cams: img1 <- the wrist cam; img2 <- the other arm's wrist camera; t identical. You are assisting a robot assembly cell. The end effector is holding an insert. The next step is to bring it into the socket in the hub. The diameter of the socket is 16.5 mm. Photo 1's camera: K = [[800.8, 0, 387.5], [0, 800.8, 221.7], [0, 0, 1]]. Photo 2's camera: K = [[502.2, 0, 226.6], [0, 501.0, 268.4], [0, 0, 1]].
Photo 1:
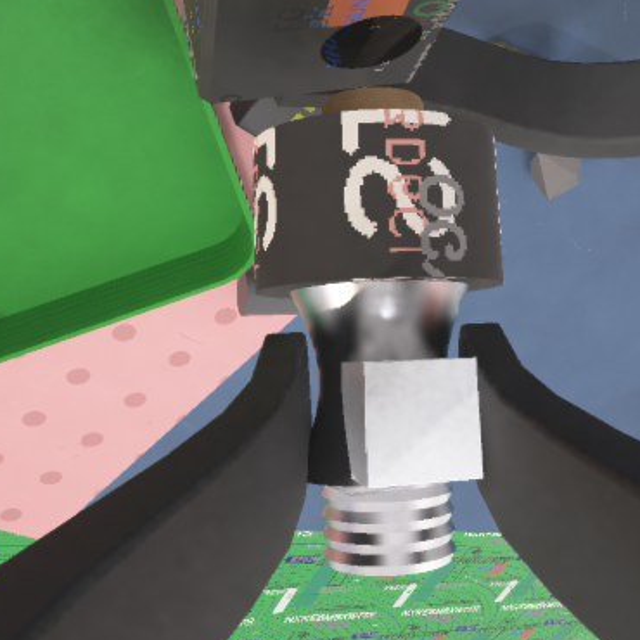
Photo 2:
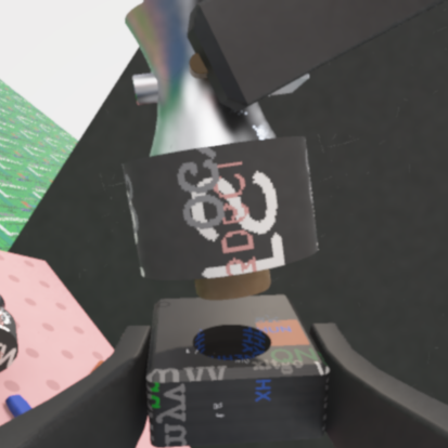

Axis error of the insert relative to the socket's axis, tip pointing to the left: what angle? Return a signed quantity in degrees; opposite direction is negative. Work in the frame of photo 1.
-11

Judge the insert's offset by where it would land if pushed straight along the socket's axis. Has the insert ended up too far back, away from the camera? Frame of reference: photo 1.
No

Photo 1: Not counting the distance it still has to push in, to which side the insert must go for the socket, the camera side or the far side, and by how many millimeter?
To the far side, 1.5 mm.

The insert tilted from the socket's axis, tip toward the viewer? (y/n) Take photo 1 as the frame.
yes

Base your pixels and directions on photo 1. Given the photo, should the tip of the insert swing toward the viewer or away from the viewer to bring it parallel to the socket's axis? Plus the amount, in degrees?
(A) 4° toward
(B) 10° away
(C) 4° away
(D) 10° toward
C
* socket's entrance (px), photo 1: [371, 43]
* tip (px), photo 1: [372, 103]
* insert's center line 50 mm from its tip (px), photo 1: [385, 441]
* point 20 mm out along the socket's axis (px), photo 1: [401, 161]
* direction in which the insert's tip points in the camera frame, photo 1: [-0.04, -0.99, 0.16]
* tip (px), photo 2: [234, 290]
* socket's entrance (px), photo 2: [231, 341]
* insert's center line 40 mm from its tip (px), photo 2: [204, 91]
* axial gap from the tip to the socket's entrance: 10.3 mm
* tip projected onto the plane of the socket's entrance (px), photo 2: [233, 335]
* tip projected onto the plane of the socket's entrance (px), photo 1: [357, 42]
